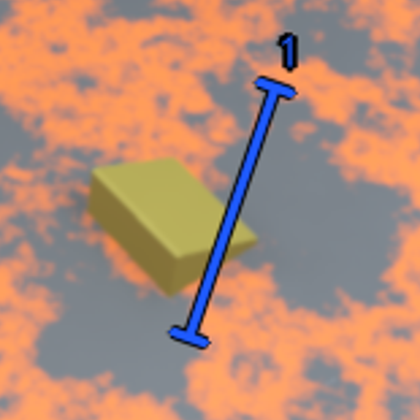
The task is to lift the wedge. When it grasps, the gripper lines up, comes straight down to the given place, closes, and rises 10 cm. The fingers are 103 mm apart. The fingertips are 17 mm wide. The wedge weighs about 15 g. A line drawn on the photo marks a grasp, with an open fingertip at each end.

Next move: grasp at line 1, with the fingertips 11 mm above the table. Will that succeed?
No
